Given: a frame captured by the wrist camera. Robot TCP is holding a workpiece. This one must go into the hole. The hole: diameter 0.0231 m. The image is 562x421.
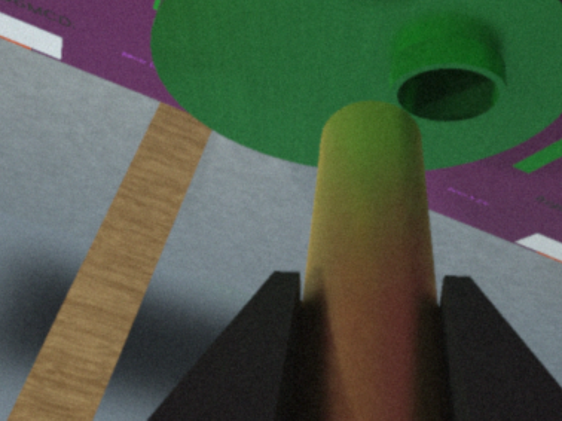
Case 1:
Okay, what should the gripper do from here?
Swing the workpiece's rear end 3° left and 24° away from the camera, pivoting on its tip. Move the workpiece 16.4 mm right and 7.0 mm away from the camera. Then slide it straight in.
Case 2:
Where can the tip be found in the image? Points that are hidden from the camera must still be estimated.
[371, 135]
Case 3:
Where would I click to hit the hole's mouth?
[447, 96]
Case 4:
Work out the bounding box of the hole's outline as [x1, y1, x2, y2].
[397, 68, 499, 121]
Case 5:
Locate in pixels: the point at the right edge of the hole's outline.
[499, 97]
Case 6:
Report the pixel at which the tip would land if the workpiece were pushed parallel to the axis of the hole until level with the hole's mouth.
[374, 79]
